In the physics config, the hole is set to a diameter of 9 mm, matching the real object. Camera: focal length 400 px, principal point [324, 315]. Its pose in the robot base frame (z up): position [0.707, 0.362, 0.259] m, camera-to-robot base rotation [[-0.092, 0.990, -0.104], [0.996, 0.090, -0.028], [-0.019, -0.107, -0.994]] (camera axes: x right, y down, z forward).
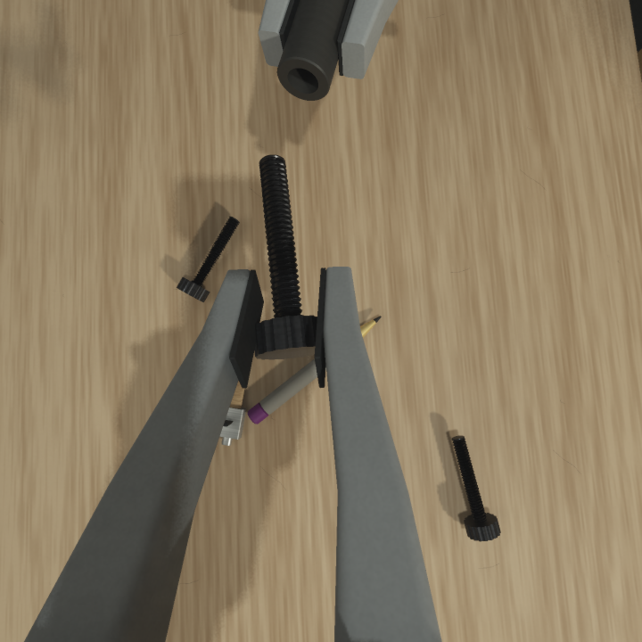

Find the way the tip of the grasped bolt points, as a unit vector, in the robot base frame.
[-0.97, -0.21, -0.12]
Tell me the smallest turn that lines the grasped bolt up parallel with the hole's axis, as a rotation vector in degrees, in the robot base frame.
[2, 2, -22]
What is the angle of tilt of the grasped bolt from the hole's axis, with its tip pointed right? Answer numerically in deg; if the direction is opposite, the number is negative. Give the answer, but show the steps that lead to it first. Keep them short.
Tip at [272, 162]
50 mm back along its center line: [289, 328]
If it were straight, that would be at [220, 325]
The difference has a component of 65.5 px right
At about 3.79 px/mm, that's 65.5 / 3.79 = 17.3 mm
Its tail end leans asin(17.3 / 50) = 20° that way, so its tip points left
Answer: -20
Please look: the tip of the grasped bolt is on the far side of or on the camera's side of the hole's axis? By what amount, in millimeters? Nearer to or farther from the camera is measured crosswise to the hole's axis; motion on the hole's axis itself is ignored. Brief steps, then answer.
Tip at [272, 162], hole at [303, 81]
Gap along the axis ≈ 21.7 mm
Pushed straight in, it lands at [292, 99]
Its miss has a component of 21.0 px away from the camera
Scale that way ≈ 2.35 px/mm
Offset = 21.0 / 2.35 = 8.9 mm
Answer: Far side, 8.9 mm
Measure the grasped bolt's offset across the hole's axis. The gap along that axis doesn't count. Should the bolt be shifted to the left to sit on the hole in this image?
No
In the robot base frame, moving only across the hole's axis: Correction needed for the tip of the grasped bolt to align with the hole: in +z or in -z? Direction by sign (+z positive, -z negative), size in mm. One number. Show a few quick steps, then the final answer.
Move right ≈ 1.4 mm, along [0.18, 0.94, -0.27]
Move away from the camera ≈ -8.9 mm, along [0.04, -0.29, -0.96]
z: 1.4 × -0.27 + -8.9 × -0.96 = 8.2 mm
Answer: +8.2
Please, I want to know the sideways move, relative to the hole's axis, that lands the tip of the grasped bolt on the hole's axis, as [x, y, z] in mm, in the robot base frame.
[-0.1, 3.9, 8.2]
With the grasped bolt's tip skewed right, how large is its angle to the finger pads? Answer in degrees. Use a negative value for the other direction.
-7
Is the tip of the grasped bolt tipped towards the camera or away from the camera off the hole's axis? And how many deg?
Away, 8°
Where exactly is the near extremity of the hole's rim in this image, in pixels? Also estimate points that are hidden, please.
[306, 70]
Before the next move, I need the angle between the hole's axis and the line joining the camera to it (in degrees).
51°
